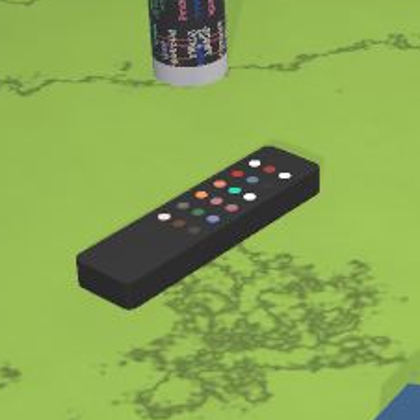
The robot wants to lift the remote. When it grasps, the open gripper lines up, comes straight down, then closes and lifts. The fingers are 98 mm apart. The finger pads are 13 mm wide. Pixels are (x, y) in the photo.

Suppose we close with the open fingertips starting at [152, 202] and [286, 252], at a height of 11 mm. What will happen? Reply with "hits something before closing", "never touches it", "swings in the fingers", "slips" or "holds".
holds
